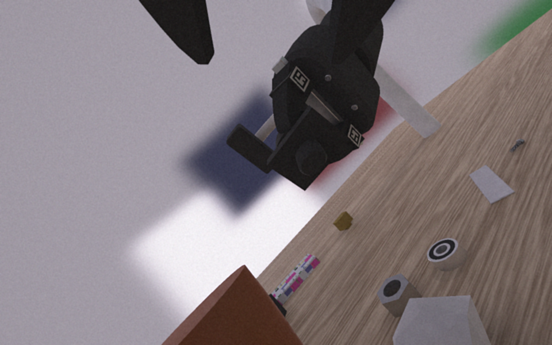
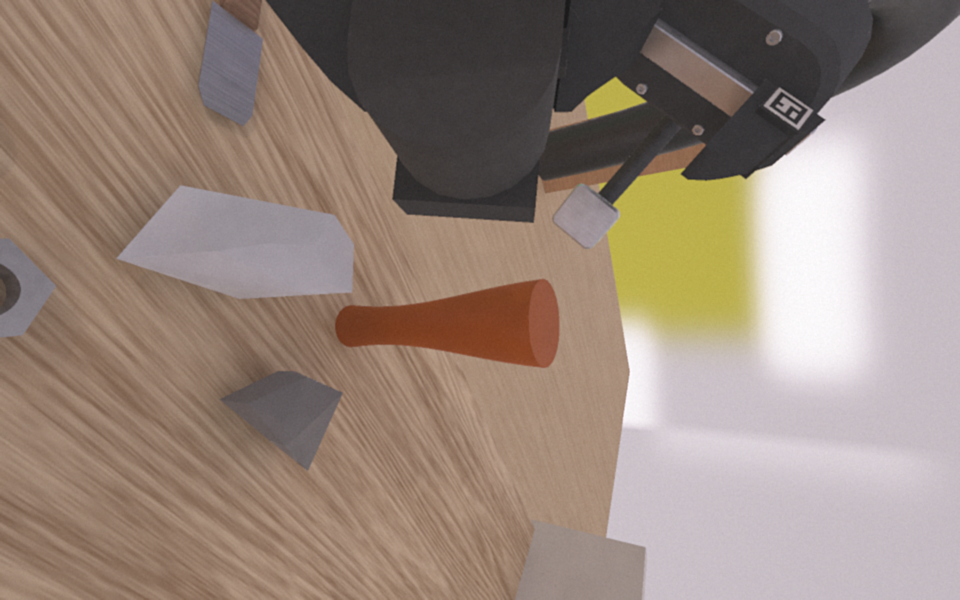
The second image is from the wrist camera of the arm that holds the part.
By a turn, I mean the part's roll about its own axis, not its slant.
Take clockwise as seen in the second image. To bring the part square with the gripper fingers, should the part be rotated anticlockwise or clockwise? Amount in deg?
Anticlockwise, 5.3°
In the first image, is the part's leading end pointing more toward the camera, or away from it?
Toward
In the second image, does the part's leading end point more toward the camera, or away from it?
Away
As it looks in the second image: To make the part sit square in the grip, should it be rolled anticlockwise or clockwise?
Anticlockwise
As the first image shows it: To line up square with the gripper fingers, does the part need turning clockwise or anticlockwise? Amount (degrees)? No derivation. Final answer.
Clockwise, 5.3°
